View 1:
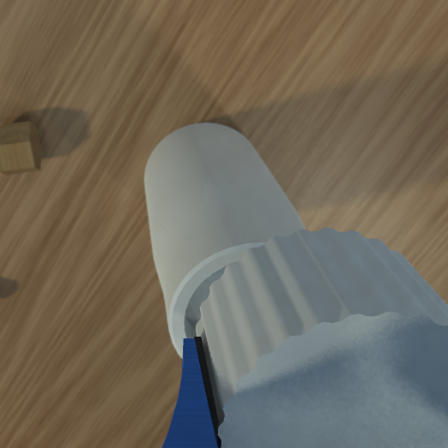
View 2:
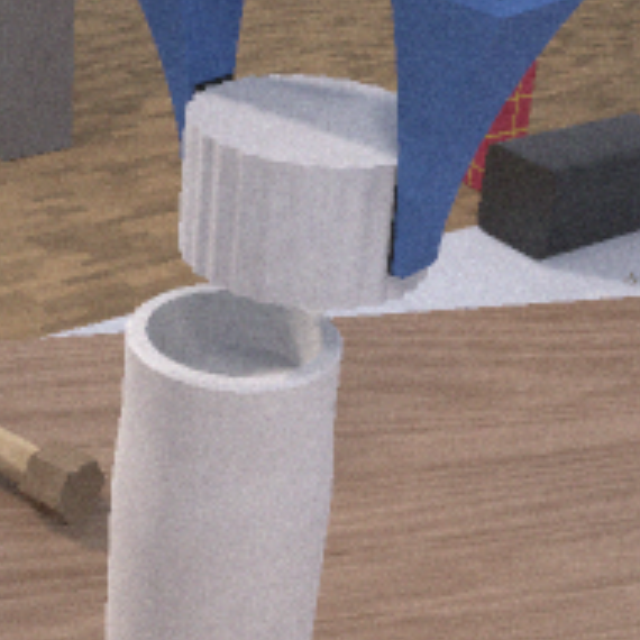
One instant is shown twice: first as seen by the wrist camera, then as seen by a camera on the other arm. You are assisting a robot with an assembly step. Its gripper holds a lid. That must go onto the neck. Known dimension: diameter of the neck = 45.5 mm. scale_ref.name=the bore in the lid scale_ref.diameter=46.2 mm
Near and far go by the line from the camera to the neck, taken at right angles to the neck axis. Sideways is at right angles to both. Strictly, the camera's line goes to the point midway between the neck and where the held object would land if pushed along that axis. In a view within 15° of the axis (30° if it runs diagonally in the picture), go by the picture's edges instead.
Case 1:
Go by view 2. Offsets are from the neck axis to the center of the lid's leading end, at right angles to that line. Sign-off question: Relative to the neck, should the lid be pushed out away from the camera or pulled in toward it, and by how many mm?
In toward the camera, 3.5 mm

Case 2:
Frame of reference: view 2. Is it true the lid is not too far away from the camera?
No

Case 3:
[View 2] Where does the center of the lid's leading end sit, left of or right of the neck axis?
Right
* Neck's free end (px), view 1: (255,320)
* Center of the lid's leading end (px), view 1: (310,330)
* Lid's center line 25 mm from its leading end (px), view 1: (354,416)
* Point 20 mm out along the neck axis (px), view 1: (275,375)
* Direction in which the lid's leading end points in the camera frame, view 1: [0.01, -0.34, 0.94]
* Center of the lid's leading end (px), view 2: (304,250)
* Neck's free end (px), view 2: (234,331)
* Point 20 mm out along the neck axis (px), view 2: (241,245)
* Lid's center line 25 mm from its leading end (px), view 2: (315,137)
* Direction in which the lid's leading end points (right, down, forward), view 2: [-0.03, 0.87, 0.49]
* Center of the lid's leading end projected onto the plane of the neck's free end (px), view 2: (296,329)
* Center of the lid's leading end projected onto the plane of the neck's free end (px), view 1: (287,284)
